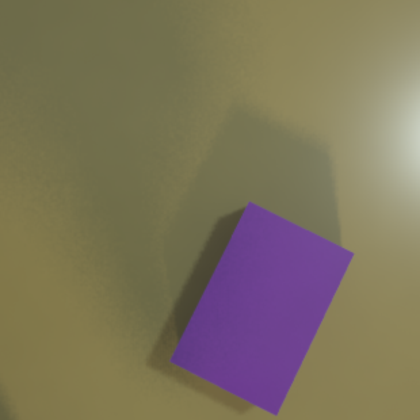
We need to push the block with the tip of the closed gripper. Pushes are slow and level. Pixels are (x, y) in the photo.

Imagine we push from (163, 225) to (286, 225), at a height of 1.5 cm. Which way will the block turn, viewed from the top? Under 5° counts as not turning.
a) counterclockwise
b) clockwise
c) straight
b

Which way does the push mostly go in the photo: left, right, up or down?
right
